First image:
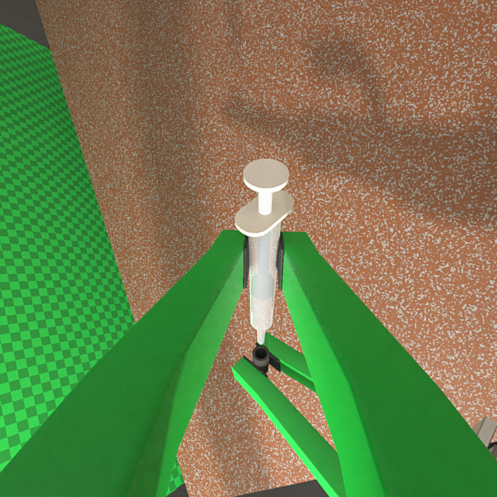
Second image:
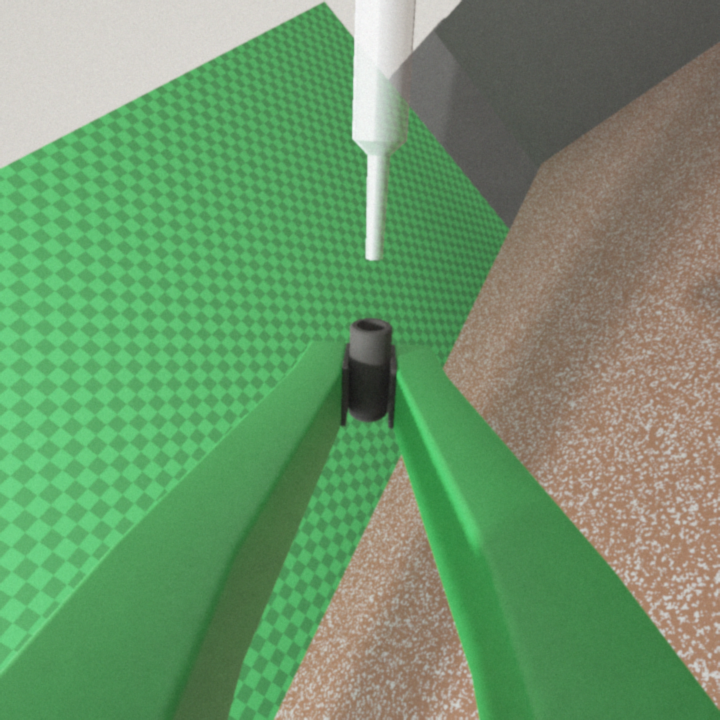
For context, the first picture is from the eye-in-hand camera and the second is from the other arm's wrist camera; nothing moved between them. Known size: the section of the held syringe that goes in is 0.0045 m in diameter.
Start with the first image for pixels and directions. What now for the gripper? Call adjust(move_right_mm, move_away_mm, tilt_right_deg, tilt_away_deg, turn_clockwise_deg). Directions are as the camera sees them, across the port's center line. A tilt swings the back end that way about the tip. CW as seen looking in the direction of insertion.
adjust(0.2, -0.2, 0, 0, 0)
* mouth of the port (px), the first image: (260, 353)
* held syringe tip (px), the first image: (260, 341)
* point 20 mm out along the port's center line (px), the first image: (261, 338)
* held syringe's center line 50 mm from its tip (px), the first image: (262, 293)
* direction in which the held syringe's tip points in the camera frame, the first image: [0.01, 0.62, 0.79]
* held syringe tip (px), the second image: (374, 258)
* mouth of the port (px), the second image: (371, 325)
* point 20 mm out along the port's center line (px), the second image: (375, 241)
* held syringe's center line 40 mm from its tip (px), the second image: (383, 51)
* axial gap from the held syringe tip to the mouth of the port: 16.3 mm
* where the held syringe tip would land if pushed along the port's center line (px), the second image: (371, 324)
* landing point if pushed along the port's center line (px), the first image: (260, 352)
